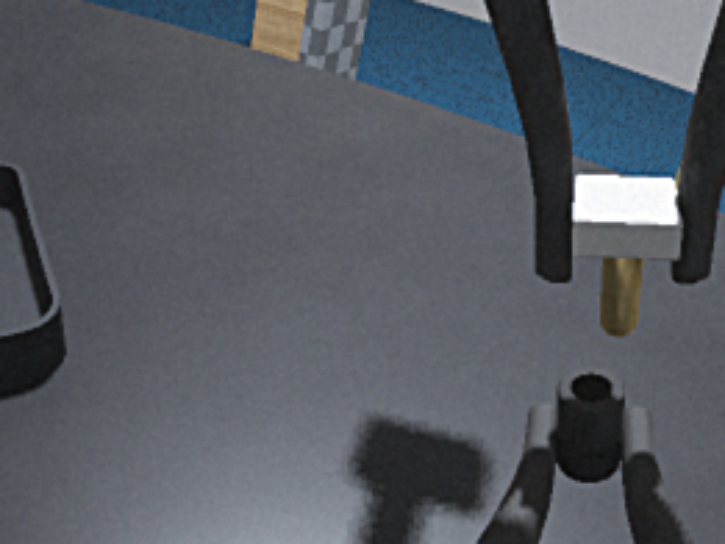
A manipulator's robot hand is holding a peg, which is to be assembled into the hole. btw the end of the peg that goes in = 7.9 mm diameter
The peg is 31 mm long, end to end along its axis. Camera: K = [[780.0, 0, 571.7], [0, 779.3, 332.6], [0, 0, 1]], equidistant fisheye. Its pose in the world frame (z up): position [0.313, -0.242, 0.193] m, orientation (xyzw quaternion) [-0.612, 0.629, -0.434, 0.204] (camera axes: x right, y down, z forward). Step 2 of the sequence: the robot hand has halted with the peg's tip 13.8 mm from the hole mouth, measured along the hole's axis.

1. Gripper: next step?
Shift the peg 5 mm left and 2 mm towards the camera. Then push it straight in.

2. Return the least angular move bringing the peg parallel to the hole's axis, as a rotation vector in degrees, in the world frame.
[-1, -2, 0]

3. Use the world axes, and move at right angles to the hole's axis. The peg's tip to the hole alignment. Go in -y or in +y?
+y

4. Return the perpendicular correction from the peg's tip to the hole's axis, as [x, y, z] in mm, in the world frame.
[-0.4, 5.0, -1.4]

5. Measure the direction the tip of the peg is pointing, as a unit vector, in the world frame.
[-0.03, -0.25, -0.97]

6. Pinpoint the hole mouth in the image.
[591, 387]

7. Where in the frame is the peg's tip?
[617, 333]

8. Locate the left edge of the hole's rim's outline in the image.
[570, 386]

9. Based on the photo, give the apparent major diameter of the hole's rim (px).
43

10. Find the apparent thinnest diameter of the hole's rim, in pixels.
28

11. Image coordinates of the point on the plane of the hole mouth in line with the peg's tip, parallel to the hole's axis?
[614, 384]

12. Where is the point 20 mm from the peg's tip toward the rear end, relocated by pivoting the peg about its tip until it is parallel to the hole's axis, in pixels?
[622, 250]
